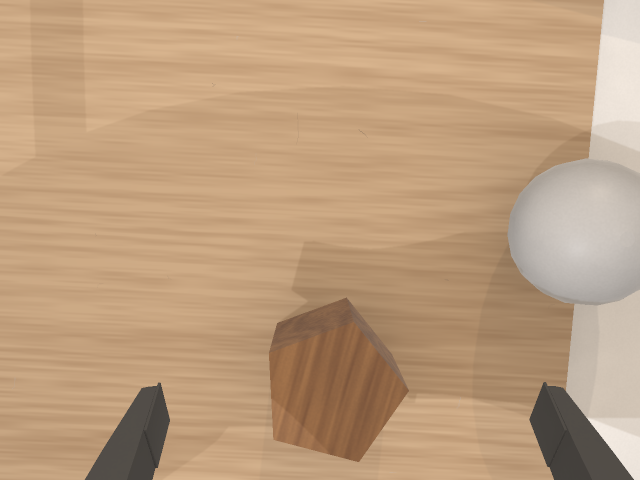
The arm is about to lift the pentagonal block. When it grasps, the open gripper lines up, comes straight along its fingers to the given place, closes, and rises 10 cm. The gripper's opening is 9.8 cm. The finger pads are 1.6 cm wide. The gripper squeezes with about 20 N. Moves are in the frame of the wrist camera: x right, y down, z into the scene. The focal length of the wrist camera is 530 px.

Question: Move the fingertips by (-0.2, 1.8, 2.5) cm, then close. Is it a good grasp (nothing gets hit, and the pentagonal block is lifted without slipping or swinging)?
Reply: No.

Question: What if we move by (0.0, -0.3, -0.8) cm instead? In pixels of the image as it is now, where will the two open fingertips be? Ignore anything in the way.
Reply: (156, 398) and (548, 398)

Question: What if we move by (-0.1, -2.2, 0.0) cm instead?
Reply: (162, 316) and (532, 316)

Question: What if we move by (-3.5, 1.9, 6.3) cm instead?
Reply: (121, 401) and (377, 400)

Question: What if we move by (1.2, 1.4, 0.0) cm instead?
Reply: (211, 454) and (581, 453)

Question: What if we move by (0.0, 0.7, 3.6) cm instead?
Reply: (197, 389) and (492, 388)
